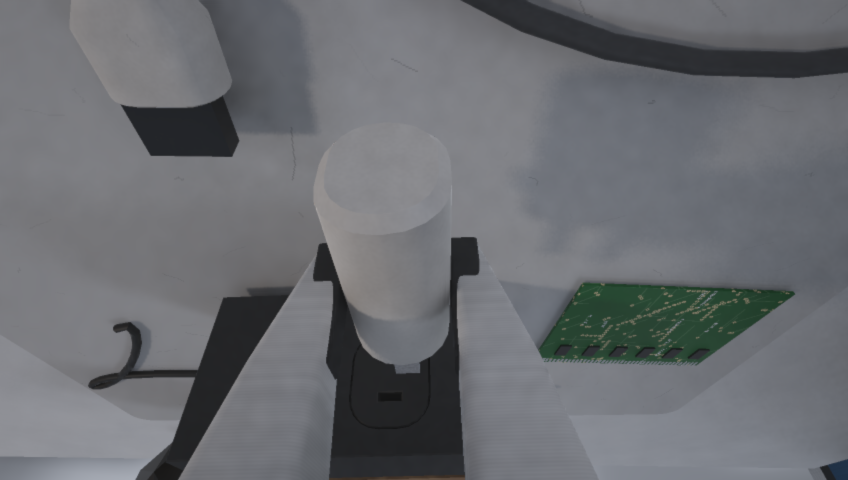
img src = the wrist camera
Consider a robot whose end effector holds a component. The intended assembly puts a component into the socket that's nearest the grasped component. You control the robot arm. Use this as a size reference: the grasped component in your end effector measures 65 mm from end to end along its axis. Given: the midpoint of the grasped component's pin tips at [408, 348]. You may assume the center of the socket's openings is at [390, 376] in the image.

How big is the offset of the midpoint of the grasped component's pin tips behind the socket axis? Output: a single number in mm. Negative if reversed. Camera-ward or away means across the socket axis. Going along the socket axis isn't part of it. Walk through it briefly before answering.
Leading end at [408, 348], socket at [390, 376]
Gap along the axis ≈ 26.0 mm
Pushed straight in, it lands at [414, 384]
Its miss has a component of 14.1 px toward the viewer
Scale that way ≈ 2.99 px/mm
Offset = 14.1 / 2.99 = 4.7 mm
Answer: -4.7

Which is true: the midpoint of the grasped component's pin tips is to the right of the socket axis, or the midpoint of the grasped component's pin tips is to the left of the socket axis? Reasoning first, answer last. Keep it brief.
Leading end at [408, 348], socket at [390, 376]
Gap along the axis ≈ 26.0 mm
Pushed straight in, it lands at [414, 384]
Its miss has a component of 21.9 px to the right
Scale that way ≈ 3.11 px/mm
Offset = 21.9 / 3.11 = 7.0 mm
Answer: Right

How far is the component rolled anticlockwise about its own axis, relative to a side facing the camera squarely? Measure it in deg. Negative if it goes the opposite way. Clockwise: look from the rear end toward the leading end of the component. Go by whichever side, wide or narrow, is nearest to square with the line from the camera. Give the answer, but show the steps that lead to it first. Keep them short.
Across its leading end, its midline runs from [397, 349] to [420, 348]
Square to the camera, that would run from [397, 350] to [419, 346]
So it's rolled about 8° clockwise
Answer: -8

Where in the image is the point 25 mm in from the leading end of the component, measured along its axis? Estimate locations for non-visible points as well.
[401, 299]

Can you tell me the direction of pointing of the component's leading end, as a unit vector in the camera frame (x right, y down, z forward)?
[0.04, 0.65, 0.76]

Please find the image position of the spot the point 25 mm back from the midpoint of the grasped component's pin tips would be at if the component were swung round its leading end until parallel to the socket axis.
[400, 299]

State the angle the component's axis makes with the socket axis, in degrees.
1°
